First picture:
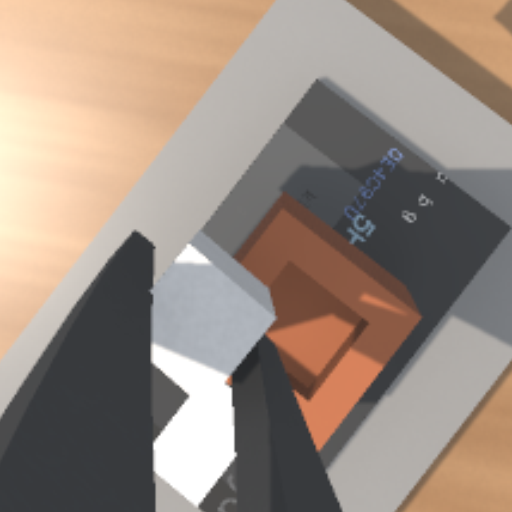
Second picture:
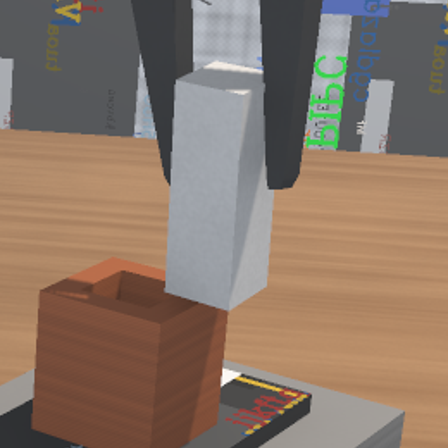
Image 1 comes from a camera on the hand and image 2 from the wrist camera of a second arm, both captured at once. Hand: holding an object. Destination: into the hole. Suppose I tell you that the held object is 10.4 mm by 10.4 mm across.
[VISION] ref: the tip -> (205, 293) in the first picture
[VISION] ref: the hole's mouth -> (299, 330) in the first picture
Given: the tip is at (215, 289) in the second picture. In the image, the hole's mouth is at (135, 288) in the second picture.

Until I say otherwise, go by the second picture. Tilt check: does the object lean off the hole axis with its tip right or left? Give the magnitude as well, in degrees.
right, 2°
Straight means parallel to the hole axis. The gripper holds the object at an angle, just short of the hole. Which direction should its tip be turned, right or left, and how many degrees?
Left, 2 degrees
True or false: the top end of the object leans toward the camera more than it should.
True
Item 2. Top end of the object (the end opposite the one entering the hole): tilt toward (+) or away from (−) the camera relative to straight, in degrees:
5°
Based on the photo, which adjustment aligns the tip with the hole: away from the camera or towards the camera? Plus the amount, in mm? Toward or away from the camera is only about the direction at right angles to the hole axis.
away, 2.5 mm
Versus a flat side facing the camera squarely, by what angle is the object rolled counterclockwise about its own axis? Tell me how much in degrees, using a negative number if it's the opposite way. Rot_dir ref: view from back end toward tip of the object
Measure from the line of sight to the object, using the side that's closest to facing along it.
-30
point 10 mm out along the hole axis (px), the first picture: (299, 349)
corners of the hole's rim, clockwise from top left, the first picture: (289, 260), (369, 323), (308, 401), (229, 338)
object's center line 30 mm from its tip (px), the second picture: (228, 88)
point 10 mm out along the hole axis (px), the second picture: (140, 223)
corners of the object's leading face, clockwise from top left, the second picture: (164, 291), (203, 268), (266, 286), (228, 311)
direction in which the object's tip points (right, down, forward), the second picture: [0.03, 0.90, 0.43]
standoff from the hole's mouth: 1.8 mm
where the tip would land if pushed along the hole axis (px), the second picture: (214, 301)
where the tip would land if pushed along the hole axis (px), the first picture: (206, 291)
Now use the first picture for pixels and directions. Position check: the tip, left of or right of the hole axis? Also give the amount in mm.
left, 10.8 mm
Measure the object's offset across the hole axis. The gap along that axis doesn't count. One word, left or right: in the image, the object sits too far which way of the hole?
left
